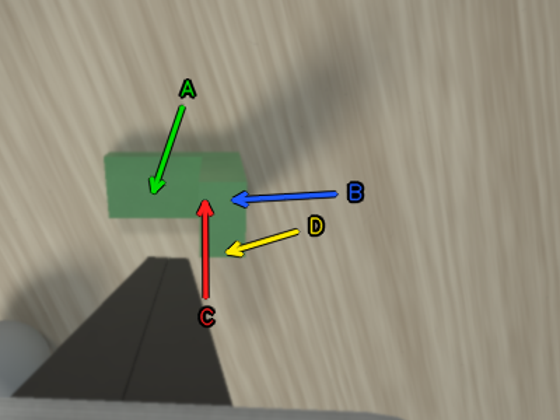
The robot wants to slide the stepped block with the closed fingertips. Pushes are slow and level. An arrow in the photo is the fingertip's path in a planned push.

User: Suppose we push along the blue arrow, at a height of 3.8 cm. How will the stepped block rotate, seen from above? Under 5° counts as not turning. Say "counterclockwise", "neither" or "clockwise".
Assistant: neither
